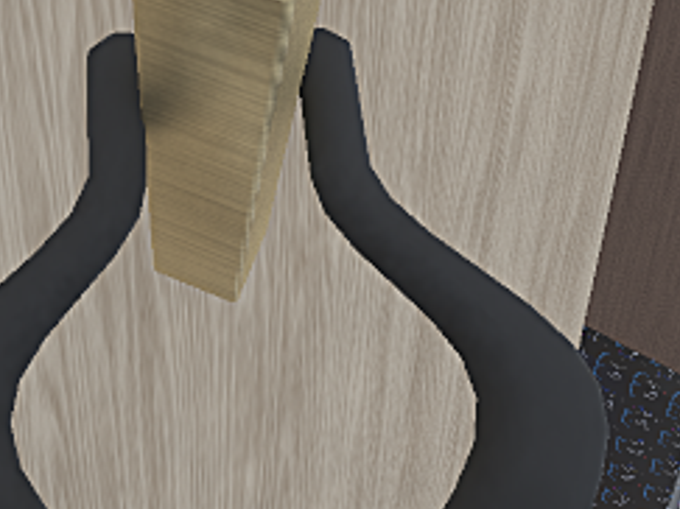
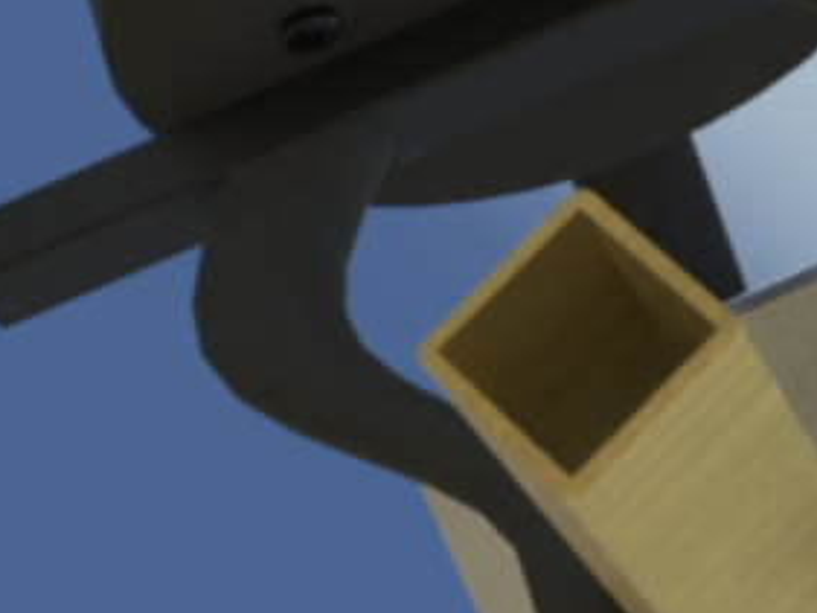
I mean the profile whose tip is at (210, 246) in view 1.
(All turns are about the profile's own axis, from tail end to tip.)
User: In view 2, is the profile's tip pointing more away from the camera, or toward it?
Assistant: Toward
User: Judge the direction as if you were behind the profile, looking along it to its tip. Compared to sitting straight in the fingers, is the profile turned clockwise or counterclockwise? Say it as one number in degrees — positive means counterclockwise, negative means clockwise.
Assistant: -26
